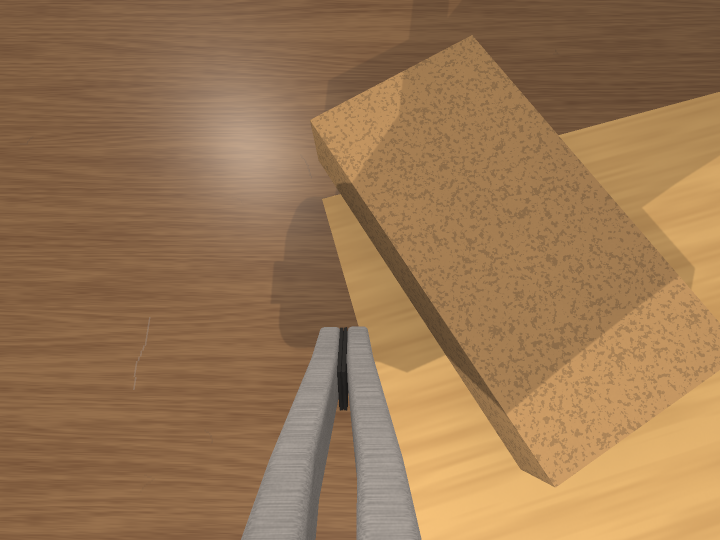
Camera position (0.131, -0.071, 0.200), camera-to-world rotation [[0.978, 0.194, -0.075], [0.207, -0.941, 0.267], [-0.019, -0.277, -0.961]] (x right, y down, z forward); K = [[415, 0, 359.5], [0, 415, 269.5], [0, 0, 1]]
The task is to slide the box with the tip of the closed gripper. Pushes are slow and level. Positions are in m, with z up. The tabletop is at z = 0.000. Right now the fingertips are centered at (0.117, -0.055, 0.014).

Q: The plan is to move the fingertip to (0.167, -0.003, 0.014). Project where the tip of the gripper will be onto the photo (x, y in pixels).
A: (472, 258)

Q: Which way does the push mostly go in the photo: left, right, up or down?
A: right

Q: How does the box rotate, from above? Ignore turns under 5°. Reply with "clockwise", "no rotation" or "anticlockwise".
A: no rotation
